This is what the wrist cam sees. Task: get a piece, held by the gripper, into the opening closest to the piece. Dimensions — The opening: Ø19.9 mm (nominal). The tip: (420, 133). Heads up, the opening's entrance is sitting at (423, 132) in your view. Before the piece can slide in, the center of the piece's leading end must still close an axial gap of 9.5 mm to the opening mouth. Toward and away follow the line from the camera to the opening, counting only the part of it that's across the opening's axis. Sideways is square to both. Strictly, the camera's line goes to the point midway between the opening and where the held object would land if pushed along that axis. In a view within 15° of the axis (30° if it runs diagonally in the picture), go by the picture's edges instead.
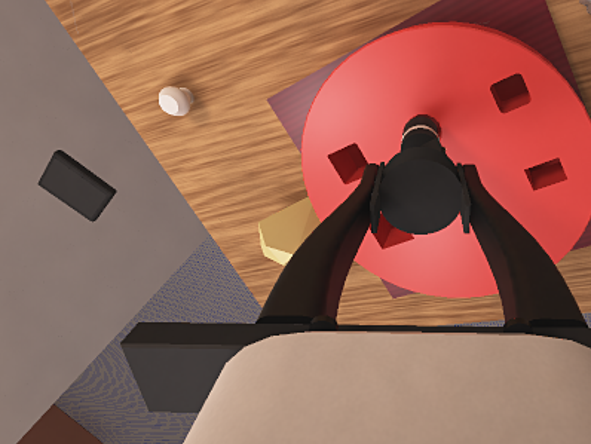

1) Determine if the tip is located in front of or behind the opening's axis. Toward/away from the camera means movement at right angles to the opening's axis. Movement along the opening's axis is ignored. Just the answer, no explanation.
In front

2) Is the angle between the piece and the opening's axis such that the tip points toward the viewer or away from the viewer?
Away

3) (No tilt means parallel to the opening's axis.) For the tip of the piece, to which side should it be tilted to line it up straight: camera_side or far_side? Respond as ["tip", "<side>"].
["tip", "camera_side"]

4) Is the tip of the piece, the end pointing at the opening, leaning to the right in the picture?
No

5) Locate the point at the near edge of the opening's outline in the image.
(431, 117)

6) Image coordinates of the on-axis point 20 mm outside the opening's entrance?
(416, 144)

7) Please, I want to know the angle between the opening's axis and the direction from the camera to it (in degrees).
22°

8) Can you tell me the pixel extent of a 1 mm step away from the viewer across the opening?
1.7

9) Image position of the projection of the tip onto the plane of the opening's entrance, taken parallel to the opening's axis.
(423, 127)
